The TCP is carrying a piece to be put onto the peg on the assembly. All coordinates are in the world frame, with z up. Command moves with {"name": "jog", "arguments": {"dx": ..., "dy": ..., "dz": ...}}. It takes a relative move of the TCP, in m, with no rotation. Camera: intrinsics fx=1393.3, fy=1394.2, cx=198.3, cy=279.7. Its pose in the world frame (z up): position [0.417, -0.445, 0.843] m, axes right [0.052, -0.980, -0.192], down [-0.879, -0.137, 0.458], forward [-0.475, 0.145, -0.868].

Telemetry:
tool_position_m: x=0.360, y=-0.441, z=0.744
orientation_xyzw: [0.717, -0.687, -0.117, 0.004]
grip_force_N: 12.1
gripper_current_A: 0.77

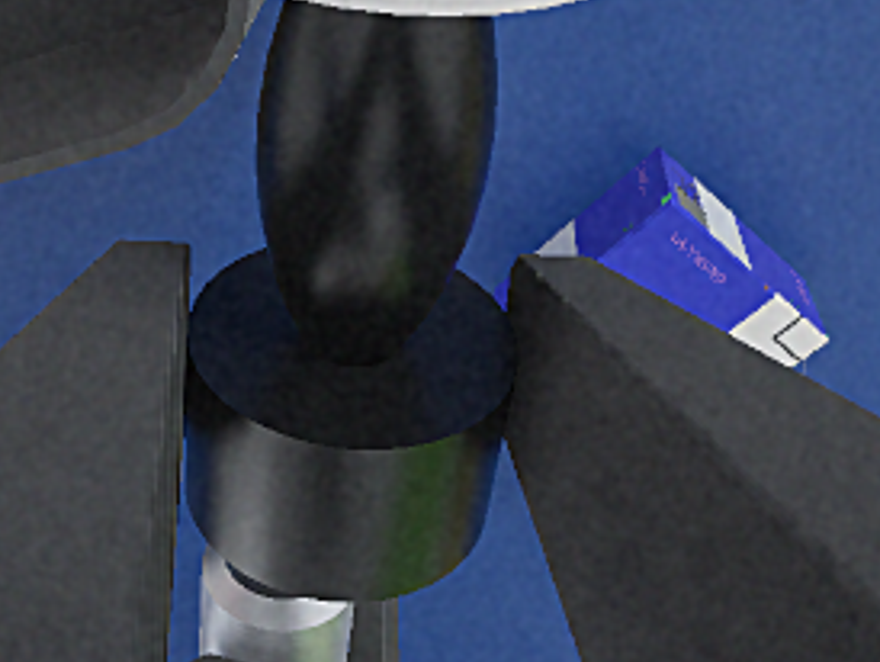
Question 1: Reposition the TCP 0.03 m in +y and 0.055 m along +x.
{"name": "jog", "arguments": {"dx": 0.055, "dy": 0.030, "dz": 0.000}}

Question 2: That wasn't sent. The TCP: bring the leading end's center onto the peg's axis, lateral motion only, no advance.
{"name": "jog", "arguments": {"dx": 0.000, "dy": 0.004, "dz": 0.001}}
